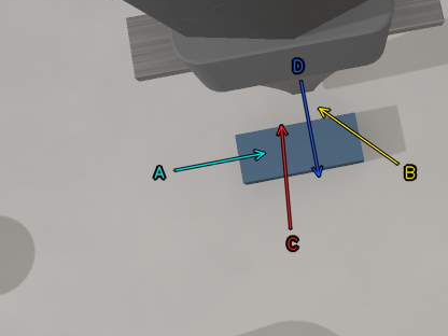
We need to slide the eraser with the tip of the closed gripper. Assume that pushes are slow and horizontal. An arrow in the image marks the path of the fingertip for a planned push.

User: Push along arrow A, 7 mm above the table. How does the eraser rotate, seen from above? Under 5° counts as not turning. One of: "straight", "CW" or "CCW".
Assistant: straight
